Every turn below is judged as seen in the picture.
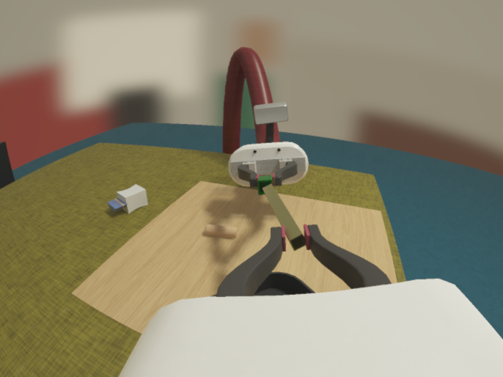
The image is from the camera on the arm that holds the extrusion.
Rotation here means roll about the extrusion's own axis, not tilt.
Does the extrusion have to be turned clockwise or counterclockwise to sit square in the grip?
clockwise
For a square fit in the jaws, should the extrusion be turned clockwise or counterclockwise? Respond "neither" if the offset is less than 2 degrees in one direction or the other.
clockwise
